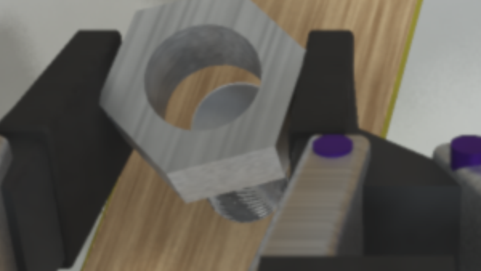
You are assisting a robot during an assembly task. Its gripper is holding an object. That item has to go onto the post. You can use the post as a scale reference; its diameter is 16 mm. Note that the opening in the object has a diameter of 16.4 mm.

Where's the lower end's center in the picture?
(219, 113)
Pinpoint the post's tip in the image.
(239, 125)
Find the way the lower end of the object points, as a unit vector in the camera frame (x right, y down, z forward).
[0.00, 0.41, 0.91]
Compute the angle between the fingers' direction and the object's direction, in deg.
49
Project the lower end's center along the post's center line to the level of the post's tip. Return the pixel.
(220, 125)
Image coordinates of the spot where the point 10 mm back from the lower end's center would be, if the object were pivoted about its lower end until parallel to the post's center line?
(215, 88)
